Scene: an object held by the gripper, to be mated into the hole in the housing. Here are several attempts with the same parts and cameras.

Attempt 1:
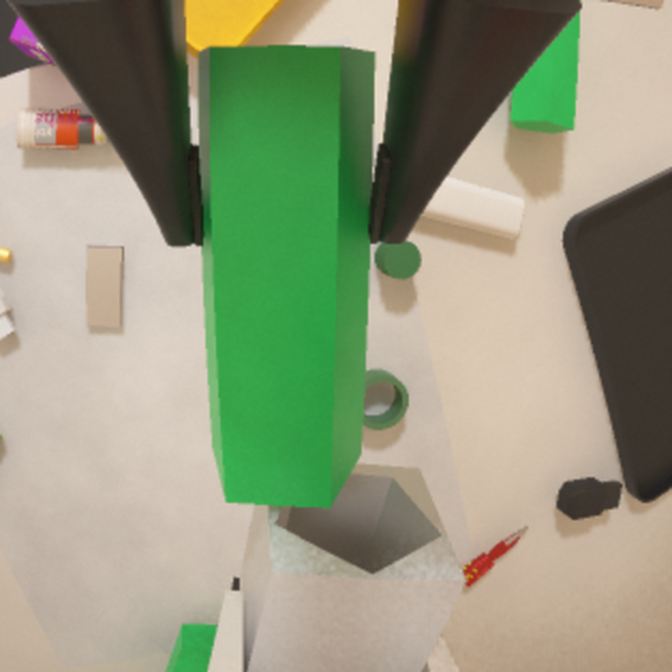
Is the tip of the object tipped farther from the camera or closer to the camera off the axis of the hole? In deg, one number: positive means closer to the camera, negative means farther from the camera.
-2
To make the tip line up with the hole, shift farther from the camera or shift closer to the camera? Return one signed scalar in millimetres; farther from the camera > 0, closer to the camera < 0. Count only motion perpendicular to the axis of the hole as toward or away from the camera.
-7.2
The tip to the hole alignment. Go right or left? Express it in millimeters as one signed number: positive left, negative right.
-19.8
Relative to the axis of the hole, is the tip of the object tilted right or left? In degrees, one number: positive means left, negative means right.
-11
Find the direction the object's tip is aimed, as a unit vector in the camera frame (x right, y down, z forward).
[-0.01, 0.97, 0.24]

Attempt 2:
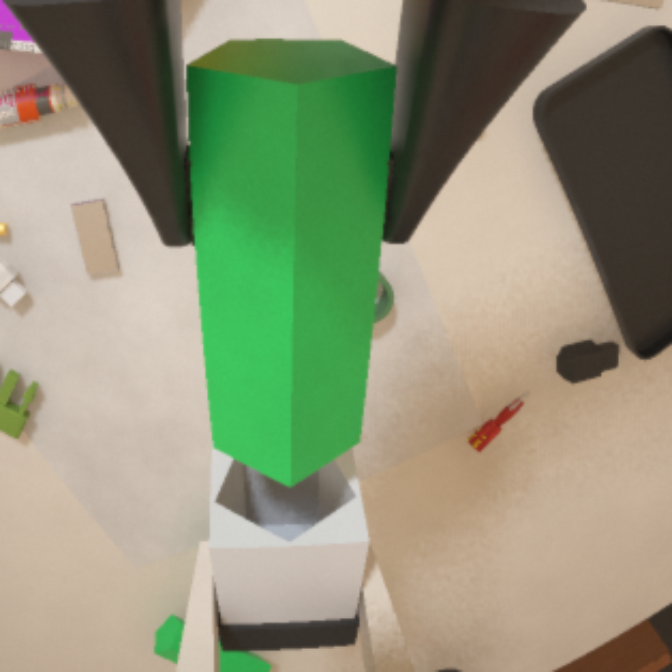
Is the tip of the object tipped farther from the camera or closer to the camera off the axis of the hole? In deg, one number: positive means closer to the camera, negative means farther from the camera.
0
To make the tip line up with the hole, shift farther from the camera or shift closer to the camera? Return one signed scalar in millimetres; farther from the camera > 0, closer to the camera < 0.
-0.3
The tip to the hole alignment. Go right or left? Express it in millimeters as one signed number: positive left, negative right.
0.2
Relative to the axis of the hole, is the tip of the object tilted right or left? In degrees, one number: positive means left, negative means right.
0
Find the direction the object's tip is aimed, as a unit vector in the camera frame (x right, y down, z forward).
[-0.03, 0.88, 0.48]

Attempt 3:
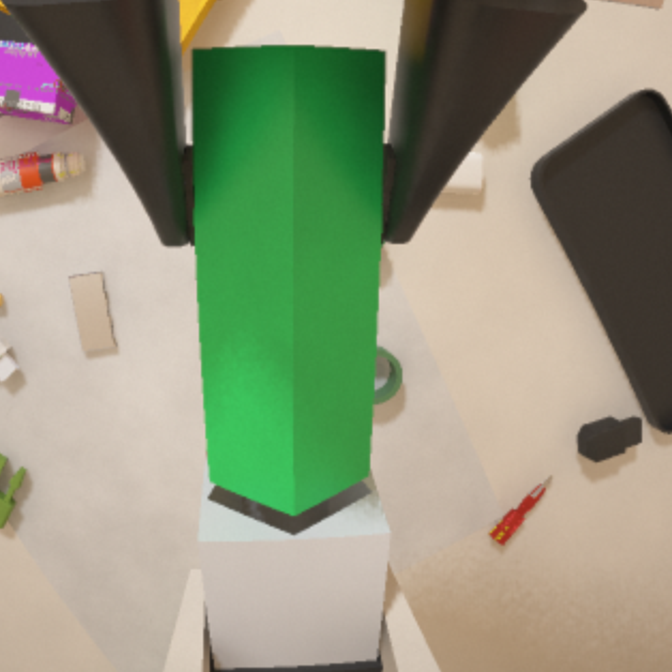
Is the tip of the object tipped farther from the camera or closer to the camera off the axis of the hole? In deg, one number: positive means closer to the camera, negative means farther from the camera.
0
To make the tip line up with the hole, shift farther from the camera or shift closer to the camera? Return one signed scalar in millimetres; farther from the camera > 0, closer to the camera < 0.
0.0
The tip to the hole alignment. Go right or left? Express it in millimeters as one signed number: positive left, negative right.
0.0
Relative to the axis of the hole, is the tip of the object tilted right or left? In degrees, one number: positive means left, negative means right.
0
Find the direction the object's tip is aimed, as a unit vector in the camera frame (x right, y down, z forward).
[-0.01, 0.97, 0.24]

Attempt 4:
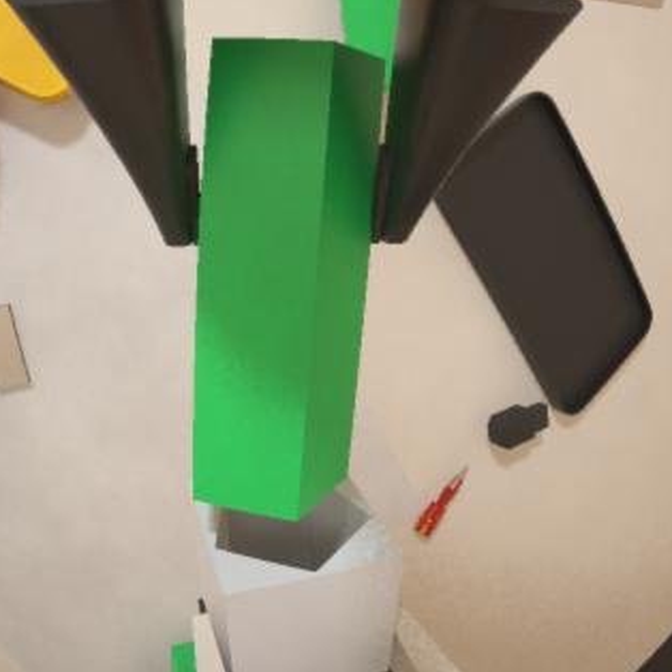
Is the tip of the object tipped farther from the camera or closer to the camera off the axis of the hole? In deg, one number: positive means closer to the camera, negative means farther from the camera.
5
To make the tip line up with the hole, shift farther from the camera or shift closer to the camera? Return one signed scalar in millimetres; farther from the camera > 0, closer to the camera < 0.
1.2
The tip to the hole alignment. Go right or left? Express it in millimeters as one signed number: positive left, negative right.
-5.5
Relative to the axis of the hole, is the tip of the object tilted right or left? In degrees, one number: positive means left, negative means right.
4
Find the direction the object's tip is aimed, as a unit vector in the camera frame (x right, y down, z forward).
[-0.08, 0.99, 0.15]

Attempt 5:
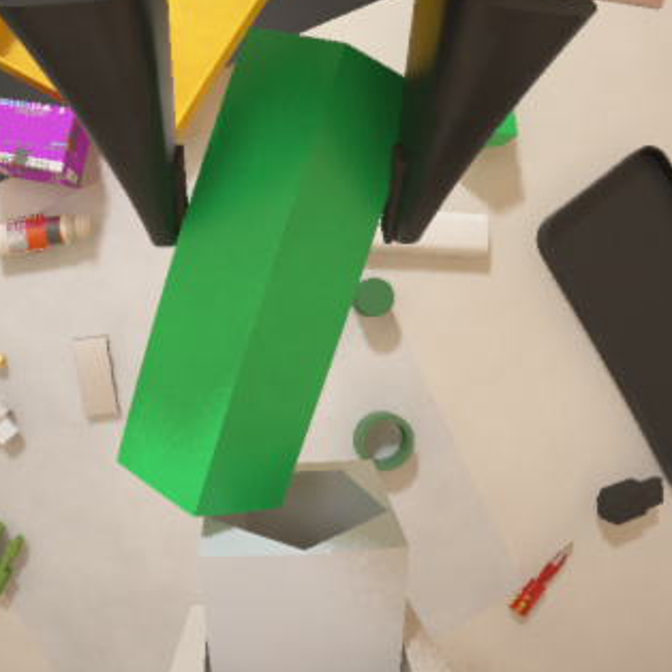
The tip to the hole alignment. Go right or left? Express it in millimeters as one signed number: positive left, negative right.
-22.0
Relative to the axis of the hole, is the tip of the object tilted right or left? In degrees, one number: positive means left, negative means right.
18
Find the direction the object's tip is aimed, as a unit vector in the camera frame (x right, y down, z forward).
[-0.31, 0.95, 0.05]

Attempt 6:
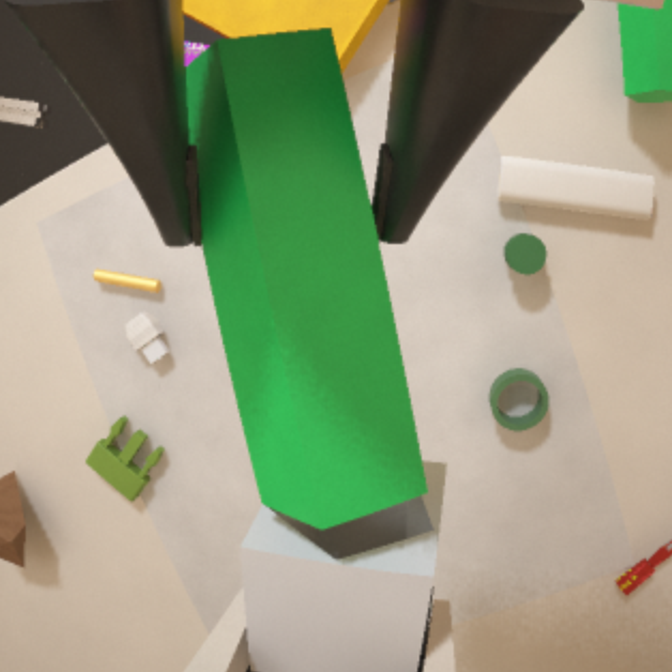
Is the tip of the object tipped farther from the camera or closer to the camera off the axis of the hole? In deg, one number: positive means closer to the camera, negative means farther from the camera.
14
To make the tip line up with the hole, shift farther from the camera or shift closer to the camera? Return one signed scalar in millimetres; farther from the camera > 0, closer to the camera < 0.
8.2
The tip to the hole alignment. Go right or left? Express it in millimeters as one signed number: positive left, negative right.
-1.3
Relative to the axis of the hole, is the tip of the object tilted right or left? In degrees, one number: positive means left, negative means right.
-14
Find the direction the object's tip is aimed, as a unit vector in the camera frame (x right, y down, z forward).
[0.21, 0.98, -0.02]
